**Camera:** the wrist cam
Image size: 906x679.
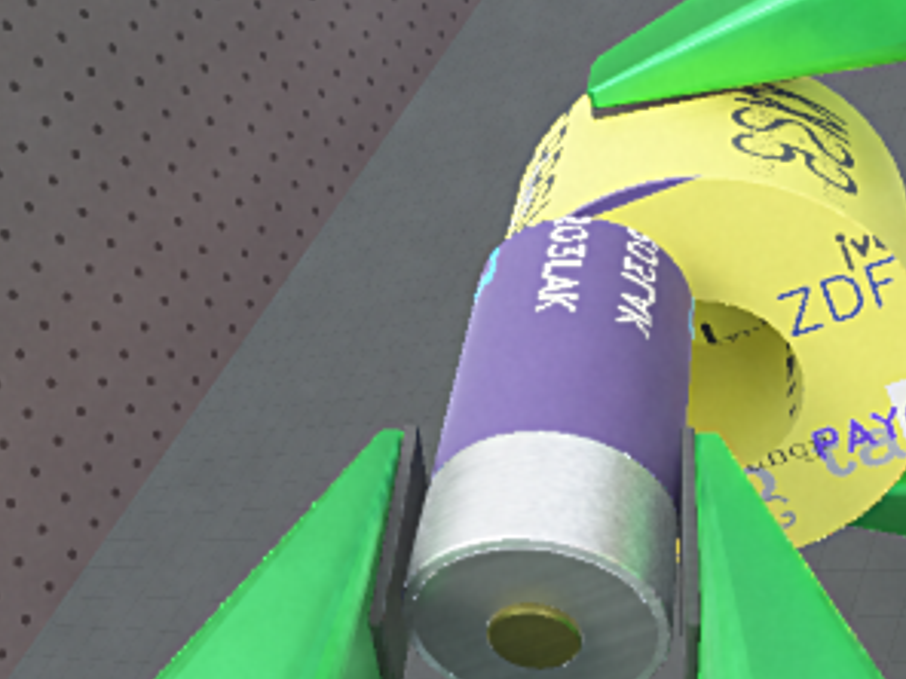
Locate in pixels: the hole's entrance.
(699,392)
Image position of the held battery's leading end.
(586,307)
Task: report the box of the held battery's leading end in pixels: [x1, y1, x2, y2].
[478, 215, 693, 389]
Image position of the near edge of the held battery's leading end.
(591,215)
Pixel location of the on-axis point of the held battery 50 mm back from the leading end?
(535,631)
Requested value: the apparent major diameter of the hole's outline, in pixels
209 px
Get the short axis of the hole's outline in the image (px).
173 px
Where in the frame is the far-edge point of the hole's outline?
(688,474)
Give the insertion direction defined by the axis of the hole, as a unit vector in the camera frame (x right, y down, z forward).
[0.04, -0.66, 0.75]
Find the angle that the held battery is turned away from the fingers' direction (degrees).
4°
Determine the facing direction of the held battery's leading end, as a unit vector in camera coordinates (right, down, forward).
[0.05, -0.75, 0.67]
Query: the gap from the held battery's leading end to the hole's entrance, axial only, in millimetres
3 mm
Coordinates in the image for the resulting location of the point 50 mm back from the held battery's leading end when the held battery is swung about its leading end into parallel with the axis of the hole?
(538,588)
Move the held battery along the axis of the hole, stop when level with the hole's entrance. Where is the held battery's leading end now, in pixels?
(589,292)
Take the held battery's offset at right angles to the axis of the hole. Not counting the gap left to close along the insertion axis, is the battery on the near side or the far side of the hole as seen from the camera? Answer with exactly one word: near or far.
near
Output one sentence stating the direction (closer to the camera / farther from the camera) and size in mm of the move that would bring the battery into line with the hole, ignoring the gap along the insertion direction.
Move it 13 mm farther from the camera.
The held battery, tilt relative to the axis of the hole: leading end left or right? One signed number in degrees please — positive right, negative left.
0
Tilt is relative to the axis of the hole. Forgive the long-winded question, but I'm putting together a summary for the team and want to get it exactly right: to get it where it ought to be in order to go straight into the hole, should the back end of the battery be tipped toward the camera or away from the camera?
Toward
